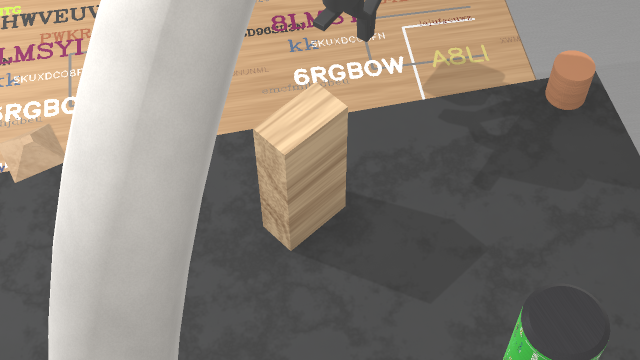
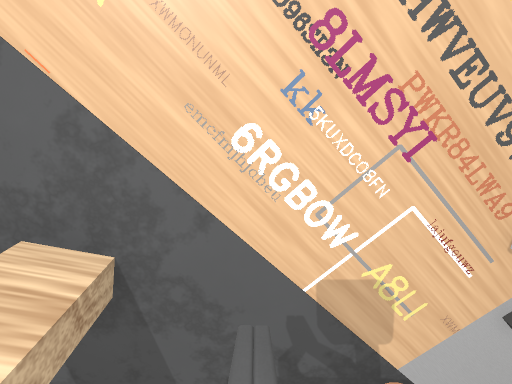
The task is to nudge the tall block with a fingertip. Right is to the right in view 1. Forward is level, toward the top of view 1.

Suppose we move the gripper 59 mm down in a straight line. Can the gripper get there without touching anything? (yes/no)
yes
